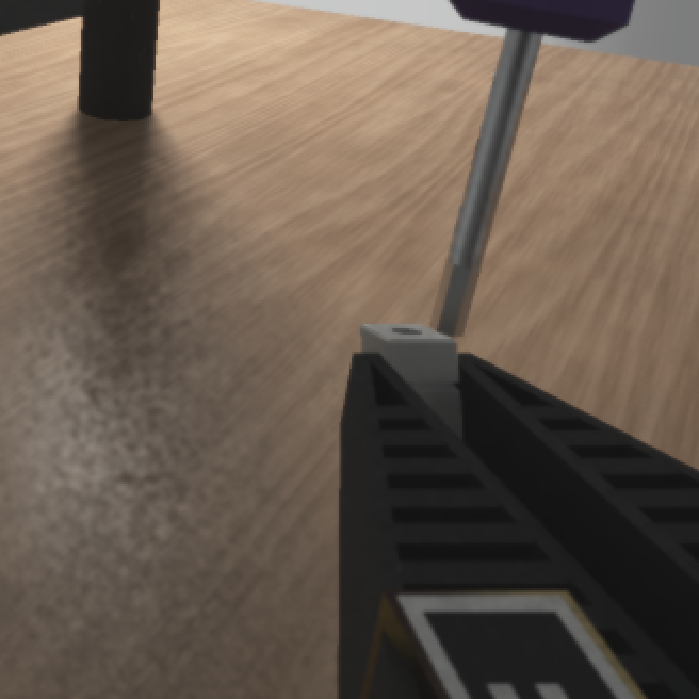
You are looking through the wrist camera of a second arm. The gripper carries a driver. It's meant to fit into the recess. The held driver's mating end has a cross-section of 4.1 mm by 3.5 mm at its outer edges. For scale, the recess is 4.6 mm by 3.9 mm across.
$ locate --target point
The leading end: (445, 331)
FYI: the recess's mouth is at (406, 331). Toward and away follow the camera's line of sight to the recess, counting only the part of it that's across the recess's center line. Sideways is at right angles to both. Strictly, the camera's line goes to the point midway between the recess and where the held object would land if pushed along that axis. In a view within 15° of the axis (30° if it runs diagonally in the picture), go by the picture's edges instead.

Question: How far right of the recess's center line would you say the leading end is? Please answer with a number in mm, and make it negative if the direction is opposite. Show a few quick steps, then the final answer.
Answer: Leading end at (445, 331), recess at (406, 331)
Gap along the axis ≈ 2.7 mm
Pushed straight in, it lands at (447, 352)
Its miss has a component of 39.5 px right
Scale that way ≈ 8.05 px/mm
Offset = 39.5 / 8.05 = 4.9 mm
Answer: 4.9
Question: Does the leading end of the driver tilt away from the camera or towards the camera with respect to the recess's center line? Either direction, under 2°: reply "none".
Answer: away
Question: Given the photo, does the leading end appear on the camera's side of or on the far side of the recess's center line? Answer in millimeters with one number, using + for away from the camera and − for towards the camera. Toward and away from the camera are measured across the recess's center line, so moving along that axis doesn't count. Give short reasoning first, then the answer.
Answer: Leading end at (445, 331), recess at (406, 331)
Gap along the axis ≈ 2.7 mm
Pushed straight in, it lands at (447, 352)
Its miss has a component of 16.1 px towards the camera
Scale that way ≈ 1.68 px/mm
Offset = 16.1 / 1.68 = 9.6 mm
Answer: -9.6
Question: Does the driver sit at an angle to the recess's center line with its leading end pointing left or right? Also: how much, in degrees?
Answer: left, 15°
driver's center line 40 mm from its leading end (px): (519, 49)
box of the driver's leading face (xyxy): [429, 324, 461, 338]
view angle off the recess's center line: 77°
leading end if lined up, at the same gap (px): (405, 312)
